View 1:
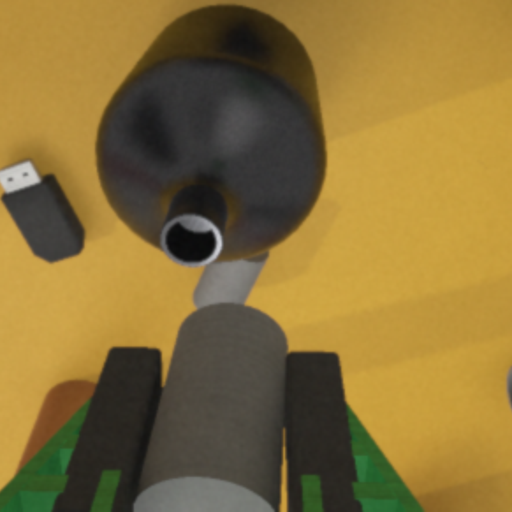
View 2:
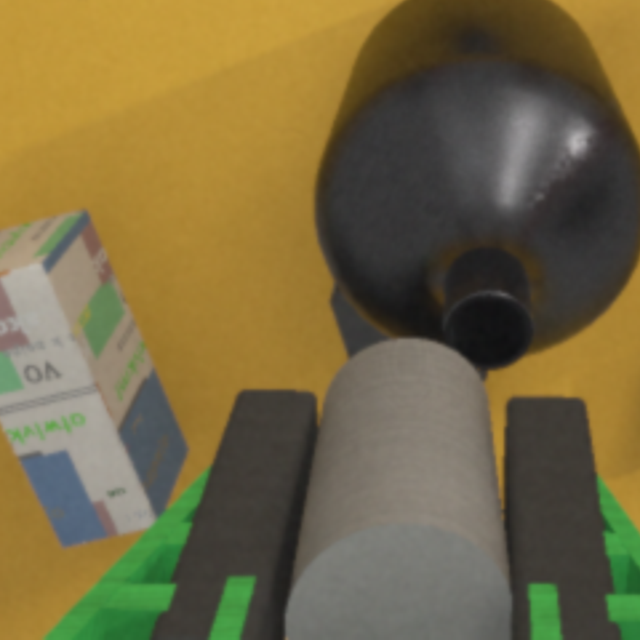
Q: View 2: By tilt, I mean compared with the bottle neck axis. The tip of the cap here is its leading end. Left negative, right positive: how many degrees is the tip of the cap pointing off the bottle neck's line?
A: -2.3°
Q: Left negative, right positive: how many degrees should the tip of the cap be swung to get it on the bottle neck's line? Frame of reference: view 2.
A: 2.3°
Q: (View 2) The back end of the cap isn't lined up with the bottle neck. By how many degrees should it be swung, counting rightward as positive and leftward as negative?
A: -2.3°
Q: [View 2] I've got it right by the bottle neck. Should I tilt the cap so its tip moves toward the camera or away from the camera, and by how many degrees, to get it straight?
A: Tip toward the camera, 5.3°
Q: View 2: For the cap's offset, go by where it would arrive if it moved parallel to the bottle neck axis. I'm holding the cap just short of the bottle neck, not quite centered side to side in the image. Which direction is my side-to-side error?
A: Leftward.
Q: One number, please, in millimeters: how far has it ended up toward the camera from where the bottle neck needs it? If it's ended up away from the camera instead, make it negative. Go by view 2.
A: +5.0 mm
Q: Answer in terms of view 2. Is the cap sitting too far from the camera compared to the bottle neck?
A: No
